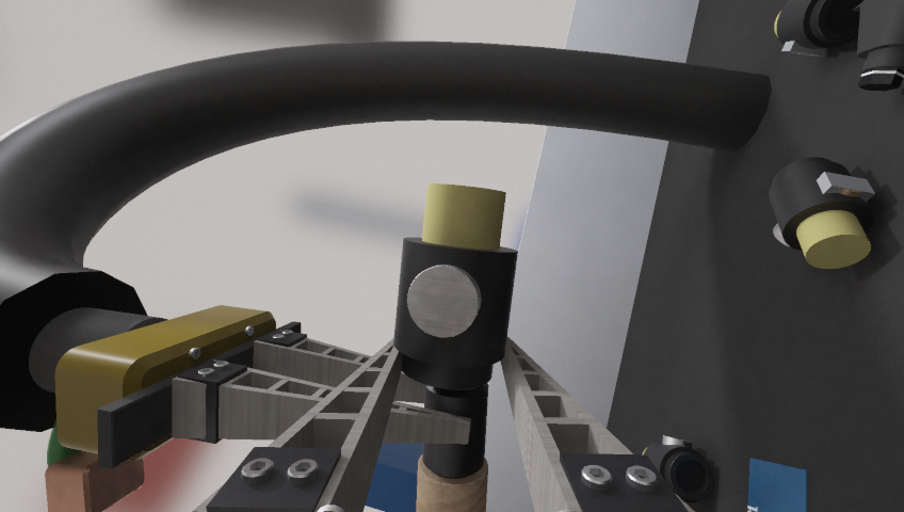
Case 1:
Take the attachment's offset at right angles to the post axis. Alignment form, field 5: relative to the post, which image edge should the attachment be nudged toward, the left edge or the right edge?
Right edge
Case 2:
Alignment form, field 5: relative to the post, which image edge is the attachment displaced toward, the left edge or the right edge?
Left edge
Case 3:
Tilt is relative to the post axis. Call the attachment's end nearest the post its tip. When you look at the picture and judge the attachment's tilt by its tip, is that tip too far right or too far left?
The tip is too far left.
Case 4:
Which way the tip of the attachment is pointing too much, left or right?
It points too much to the left.
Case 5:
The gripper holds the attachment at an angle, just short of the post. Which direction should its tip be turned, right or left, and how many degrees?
Right, 4 degrees
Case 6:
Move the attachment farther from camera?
Yes
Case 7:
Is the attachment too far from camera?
No
